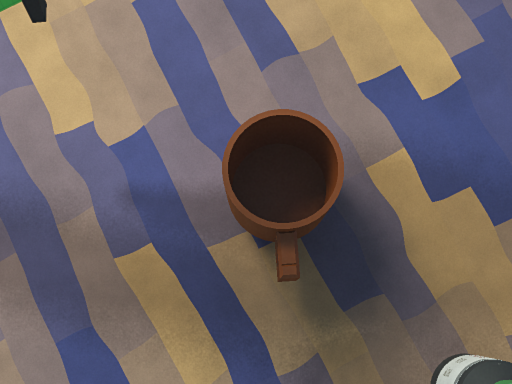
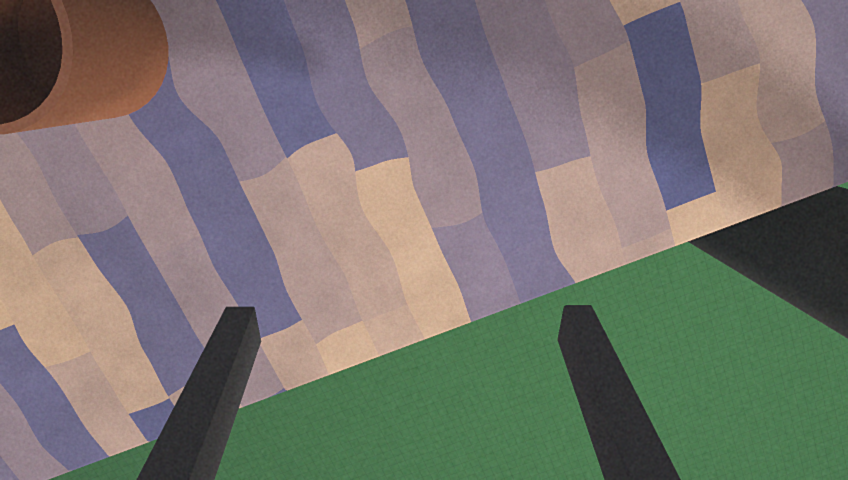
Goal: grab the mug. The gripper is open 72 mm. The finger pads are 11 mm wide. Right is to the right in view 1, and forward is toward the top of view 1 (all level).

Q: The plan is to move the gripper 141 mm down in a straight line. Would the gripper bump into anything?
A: No
